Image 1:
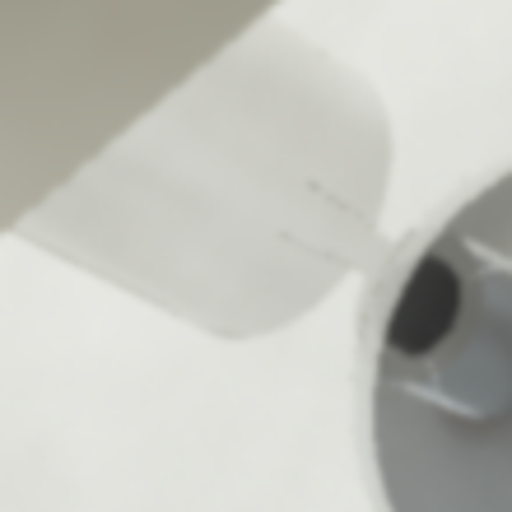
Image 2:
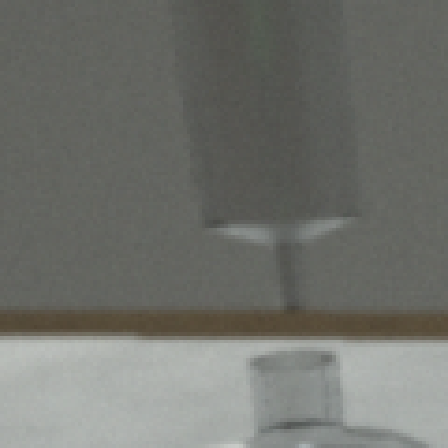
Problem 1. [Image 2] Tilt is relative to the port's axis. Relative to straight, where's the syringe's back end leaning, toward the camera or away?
It's leaning away from the camera.
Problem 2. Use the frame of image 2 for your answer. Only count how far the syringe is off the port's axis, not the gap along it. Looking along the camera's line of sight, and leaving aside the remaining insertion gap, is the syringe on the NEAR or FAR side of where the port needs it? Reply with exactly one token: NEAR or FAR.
FAR
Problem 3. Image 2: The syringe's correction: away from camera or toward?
Toward the camera.
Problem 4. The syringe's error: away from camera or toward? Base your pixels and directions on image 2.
Away from the camera.
